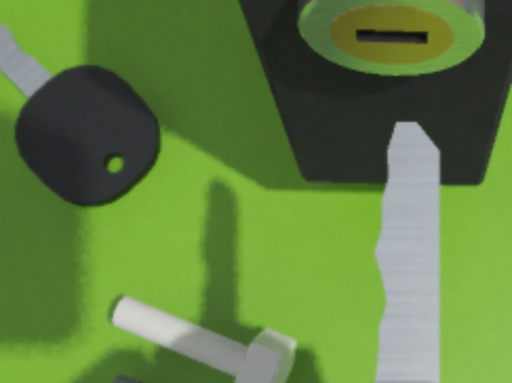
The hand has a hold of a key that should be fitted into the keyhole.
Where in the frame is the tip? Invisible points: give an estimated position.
(406,125)
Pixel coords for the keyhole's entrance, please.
(392,36)
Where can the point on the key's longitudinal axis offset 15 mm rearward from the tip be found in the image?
(406,270)
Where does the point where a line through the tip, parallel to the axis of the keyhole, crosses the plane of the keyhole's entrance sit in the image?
(408,39)
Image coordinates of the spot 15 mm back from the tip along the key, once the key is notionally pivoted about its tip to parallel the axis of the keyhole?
(404,269)
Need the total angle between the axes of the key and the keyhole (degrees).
1.1 deg
